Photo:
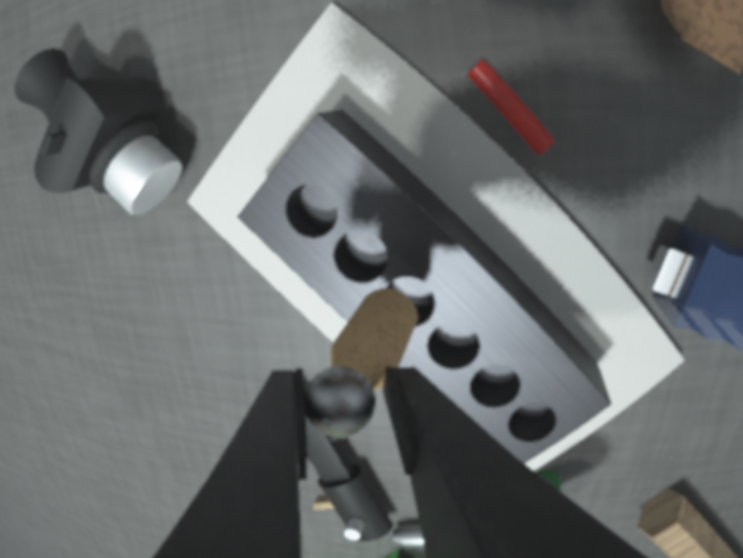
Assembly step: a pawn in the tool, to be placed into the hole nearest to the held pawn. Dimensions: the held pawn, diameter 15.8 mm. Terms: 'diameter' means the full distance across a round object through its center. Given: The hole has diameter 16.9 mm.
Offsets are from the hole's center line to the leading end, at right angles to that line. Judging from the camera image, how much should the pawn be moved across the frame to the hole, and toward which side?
4.0 mm toward the right
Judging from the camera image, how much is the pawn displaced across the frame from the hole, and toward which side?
4.0 mm toward the left
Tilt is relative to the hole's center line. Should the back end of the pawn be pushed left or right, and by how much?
Right, 2°
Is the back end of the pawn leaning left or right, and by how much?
Left, 2°
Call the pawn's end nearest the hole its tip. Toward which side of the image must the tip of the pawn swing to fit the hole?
Left
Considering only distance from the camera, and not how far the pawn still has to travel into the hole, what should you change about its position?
Move it farther from the camera
